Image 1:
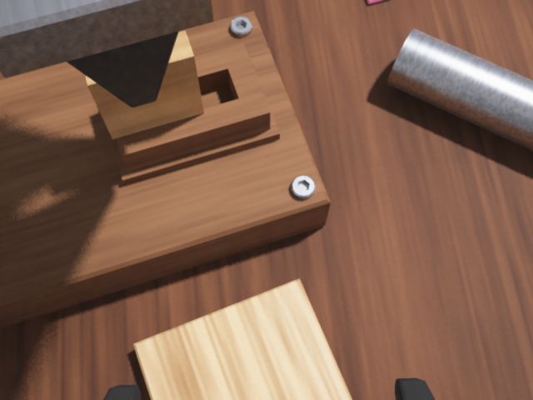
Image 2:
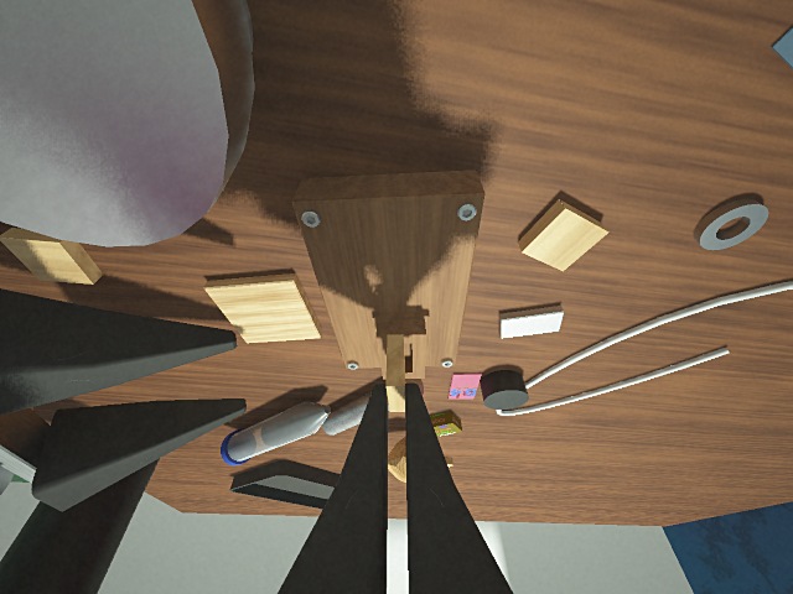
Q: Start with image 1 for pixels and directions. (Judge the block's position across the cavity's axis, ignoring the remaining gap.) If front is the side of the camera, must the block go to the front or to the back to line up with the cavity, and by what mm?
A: To the back, 2.8 mm.
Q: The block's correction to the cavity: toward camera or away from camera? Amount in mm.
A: Away from camera, 2.8 mm.
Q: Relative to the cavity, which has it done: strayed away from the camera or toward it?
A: toward
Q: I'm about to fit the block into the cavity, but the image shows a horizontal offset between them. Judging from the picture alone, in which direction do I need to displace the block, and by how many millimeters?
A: Right, 8.1 mm.
